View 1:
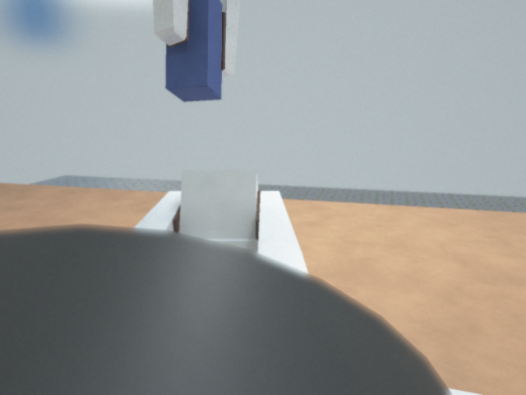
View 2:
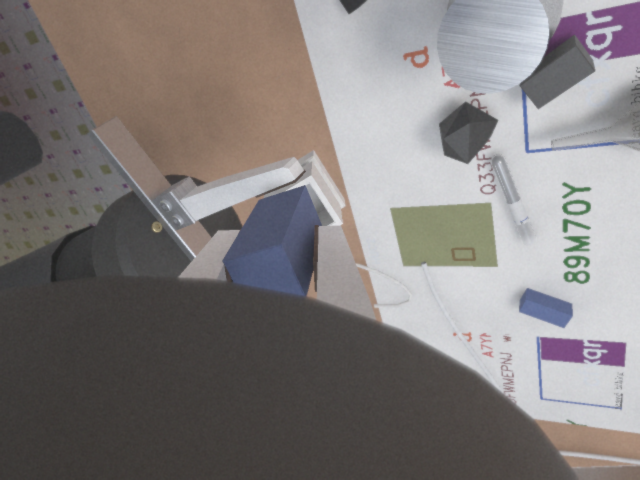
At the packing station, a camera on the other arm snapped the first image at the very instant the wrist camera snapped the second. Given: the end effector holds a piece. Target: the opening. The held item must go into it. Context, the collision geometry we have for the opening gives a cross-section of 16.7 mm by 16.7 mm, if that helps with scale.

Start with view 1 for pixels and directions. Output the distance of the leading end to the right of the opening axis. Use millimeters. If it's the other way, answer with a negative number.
-10.0

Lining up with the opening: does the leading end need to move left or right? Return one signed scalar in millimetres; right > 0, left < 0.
+10.0

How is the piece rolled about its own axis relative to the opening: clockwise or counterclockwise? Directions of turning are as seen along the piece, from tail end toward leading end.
Clockwise

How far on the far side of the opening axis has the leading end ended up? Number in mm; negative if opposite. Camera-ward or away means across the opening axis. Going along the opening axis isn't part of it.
+6.3

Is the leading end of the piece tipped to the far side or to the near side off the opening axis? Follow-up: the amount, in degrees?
Far side, 8 degrees

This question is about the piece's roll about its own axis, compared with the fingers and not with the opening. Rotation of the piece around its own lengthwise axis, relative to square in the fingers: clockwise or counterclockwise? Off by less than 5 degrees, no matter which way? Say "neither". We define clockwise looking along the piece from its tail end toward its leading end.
Counterclockwise

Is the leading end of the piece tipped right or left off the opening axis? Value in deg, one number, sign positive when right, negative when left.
+1

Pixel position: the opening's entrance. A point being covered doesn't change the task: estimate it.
(223, 179)

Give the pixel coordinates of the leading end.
(194, 94)

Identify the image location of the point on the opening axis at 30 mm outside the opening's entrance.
(225, 89)

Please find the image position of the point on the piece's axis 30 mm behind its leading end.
(195, 8)

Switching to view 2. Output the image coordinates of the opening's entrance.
(302, 214)

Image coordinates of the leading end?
(291, 214)

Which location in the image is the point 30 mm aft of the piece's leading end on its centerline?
(269, 268)

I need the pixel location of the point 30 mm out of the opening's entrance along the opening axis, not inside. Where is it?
(298, 250)

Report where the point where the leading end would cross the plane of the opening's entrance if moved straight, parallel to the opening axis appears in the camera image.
(296, 183)

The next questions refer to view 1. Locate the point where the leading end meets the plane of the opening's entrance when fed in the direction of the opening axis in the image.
(191, 182)
